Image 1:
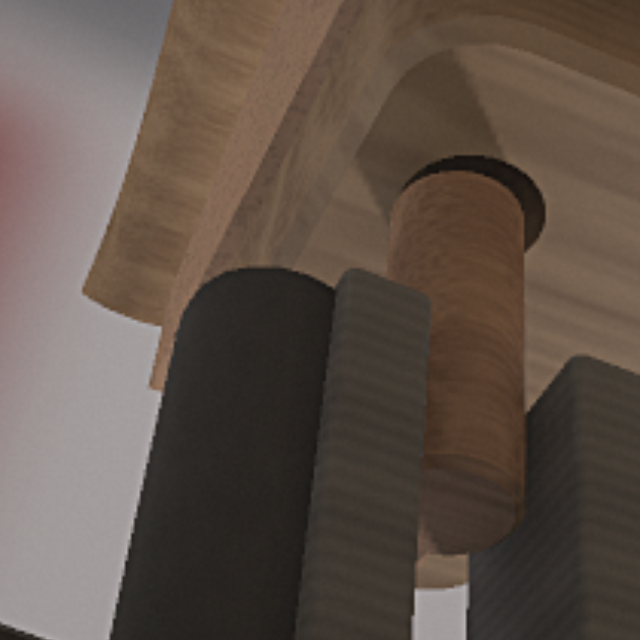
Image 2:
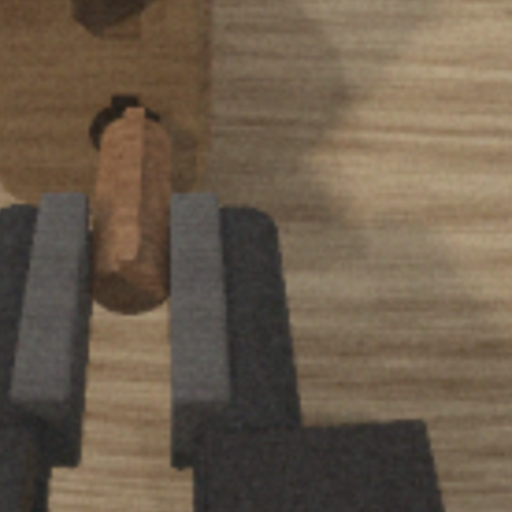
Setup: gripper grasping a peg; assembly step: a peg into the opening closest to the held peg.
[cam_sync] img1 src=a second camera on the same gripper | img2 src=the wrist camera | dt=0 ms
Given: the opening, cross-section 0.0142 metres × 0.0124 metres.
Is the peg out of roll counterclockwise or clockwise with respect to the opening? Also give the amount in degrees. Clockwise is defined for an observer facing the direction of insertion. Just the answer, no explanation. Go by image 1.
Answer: clockwise, 2°
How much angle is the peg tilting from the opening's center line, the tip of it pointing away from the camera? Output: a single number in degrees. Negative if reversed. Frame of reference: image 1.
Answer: 0
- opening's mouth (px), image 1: (471, 213)
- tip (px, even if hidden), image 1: (457, 217)
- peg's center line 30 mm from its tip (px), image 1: (446, 498)
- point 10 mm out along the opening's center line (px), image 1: (468, 295)
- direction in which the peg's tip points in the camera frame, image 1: [0.00, -0.52, 0.86]
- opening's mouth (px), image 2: (127, 133)
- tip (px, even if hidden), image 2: (135, 141)
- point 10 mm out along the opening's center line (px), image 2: (125, 175)
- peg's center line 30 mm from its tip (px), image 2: (128, 285)
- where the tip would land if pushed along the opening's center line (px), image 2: (136, 135)
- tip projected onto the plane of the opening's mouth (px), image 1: (458, 205)
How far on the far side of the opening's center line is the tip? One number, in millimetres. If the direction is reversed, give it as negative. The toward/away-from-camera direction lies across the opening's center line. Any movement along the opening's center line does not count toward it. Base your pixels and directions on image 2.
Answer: 0.2
